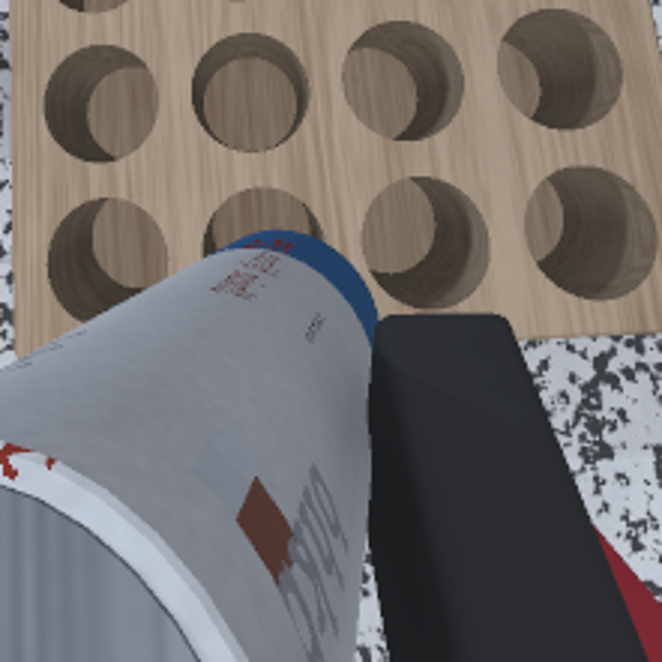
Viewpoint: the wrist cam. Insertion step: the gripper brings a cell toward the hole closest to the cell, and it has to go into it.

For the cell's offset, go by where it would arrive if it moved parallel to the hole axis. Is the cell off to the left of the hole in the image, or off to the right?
It's off to the right.
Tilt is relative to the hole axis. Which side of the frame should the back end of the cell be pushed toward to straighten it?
Right
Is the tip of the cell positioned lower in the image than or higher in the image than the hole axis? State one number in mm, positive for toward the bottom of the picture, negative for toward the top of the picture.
0.7
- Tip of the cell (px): [283, 330]
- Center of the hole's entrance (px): [264, 251]
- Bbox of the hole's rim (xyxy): [202, 187, 327, 319]
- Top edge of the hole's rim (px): [262, 187]
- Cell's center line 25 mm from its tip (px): [241, 396]
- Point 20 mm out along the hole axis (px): [266, 267]
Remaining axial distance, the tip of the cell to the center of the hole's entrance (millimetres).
Can't tell exactly from nearly end-on: roughly 58 to 75 mm. A side view would settle it.
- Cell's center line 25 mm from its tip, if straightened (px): [296, 399]
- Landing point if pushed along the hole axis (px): [269, 256]
